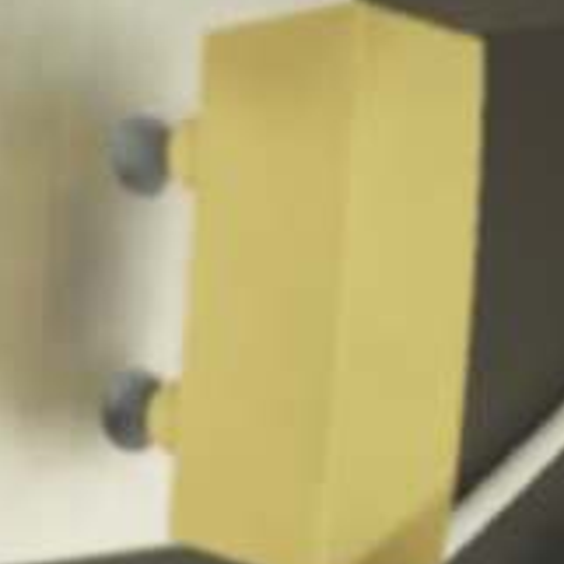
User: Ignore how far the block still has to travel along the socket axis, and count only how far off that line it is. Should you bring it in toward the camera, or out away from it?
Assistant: In toward the camera
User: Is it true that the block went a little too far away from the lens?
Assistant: Yes
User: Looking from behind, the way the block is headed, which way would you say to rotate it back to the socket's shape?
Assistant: Counterclockwise.
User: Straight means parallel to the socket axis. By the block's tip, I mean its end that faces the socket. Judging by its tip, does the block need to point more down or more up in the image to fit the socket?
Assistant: up
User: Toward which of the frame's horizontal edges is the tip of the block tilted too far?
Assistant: Toward the bottom edge
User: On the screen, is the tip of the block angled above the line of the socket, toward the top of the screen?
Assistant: No
